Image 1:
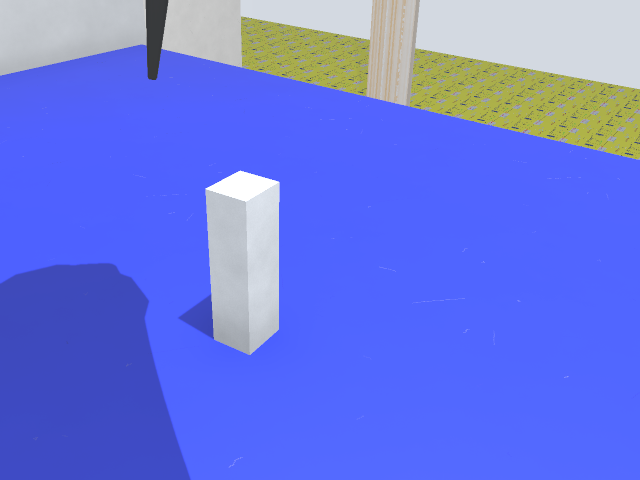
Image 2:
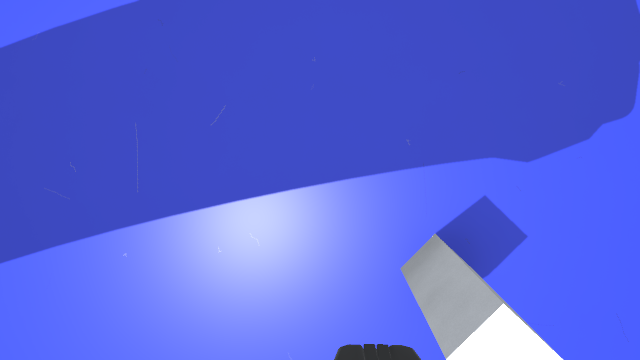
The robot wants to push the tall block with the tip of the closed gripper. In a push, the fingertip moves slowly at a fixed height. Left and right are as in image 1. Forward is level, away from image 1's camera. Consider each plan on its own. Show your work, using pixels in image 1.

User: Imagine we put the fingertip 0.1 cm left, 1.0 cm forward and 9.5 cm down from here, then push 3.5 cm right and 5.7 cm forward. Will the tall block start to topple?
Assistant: Center of mass: (245, 264)
Path: (170, 243) to (244, 200)
The push is 10.4 cm up, and the edge of the base is 1.7 cm past the center of mass.
Tipping takes table friction over about 0.2, and most tables have more.
Answer: Yes

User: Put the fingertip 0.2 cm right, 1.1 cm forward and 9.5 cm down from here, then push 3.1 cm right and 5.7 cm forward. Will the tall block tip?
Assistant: Center of mass: (245, 264)
Path: (176, 241) to (243, 198)
The push is 10.5 cm up, and the edge of the base is 1.7 cm past the center of mass.
Tipping takes table friction over about 0.2, and most tables have more.
Answer: Yes

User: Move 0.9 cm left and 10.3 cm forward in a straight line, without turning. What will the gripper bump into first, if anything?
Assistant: Path of the gripper's tip: (152, 76) to (175, 29)
Height above the table: 19.9 cm to 19.9 cm
Nothing is in the way.
Answer: Nothing
